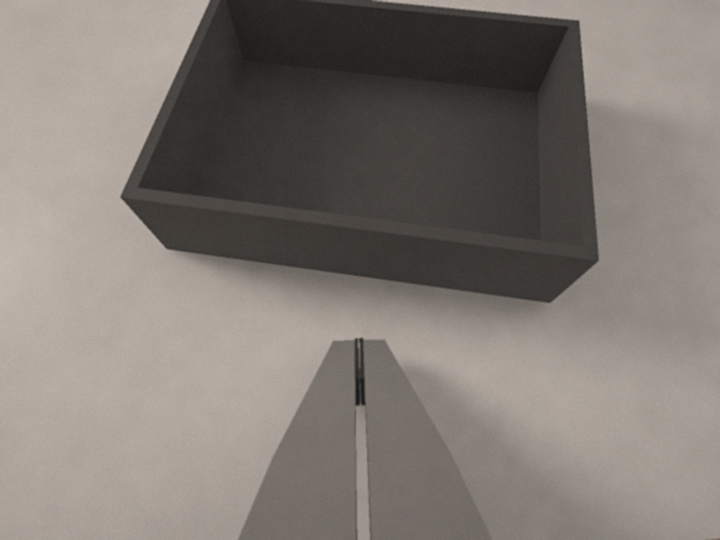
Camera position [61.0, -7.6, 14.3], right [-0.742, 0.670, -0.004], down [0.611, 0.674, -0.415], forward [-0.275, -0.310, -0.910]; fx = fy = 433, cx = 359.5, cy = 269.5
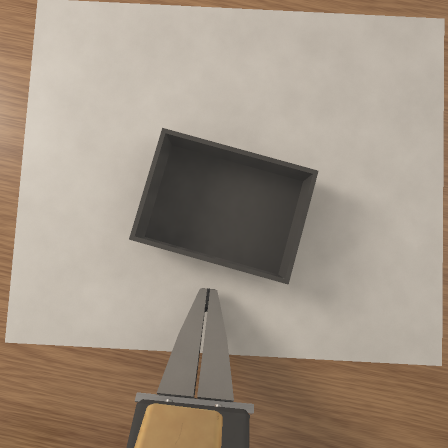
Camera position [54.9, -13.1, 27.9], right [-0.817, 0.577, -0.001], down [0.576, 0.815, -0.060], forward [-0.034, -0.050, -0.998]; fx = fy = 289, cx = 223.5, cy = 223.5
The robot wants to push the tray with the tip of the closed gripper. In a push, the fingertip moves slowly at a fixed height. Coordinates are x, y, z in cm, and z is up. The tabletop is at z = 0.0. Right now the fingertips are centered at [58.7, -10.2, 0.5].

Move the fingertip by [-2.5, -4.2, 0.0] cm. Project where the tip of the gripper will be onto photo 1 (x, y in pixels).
[331, 221]

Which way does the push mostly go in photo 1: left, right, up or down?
up

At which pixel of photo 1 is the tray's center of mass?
[373, 145]

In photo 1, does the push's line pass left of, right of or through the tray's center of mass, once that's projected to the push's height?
Left of it

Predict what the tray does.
It slides, and turns clockwise by about 5° (seen from above).

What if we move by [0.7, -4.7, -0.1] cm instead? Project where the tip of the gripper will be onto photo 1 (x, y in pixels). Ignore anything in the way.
[254, 267]
